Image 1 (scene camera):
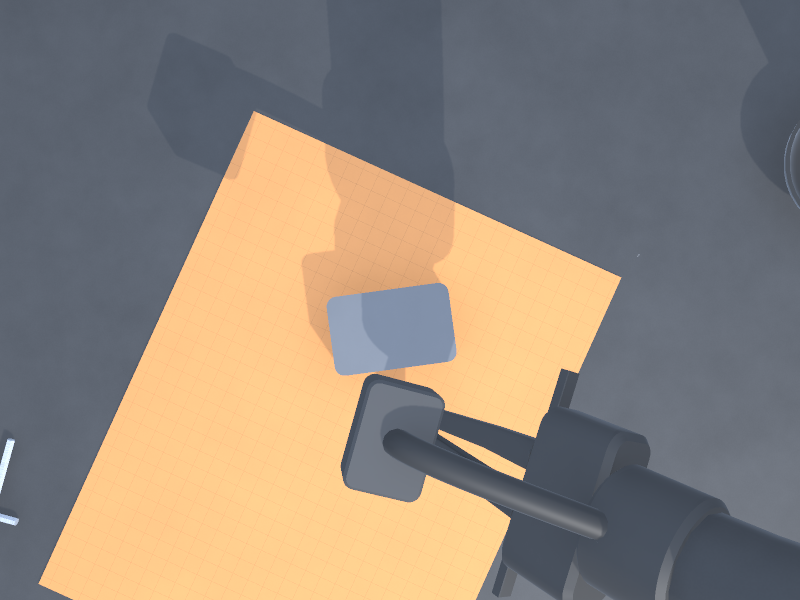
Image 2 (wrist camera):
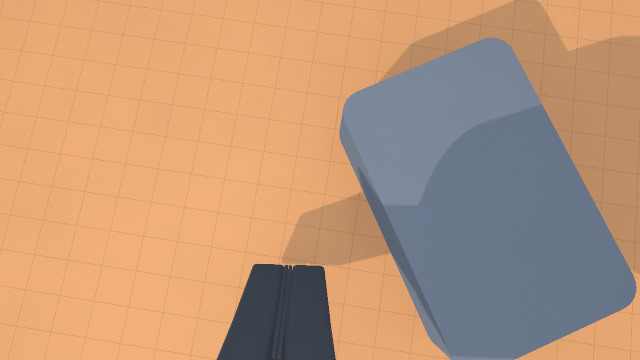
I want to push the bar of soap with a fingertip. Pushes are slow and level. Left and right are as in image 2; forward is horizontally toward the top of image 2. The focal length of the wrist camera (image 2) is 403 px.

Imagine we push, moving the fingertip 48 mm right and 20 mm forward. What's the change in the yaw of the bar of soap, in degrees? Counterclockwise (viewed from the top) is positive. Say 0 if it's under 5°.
0
